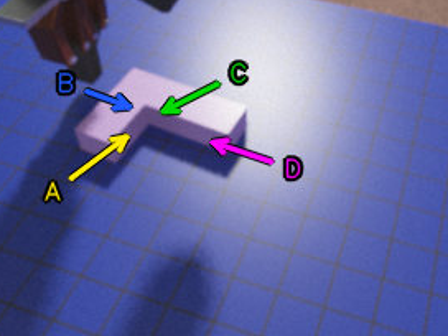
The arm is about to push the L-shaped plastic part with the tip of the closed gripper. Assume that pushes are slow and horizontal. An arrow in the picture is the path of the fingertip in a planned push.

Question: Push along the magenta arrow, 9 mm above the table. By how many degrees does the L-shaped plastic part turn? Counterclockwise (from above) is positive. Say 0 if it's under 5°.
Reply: 0
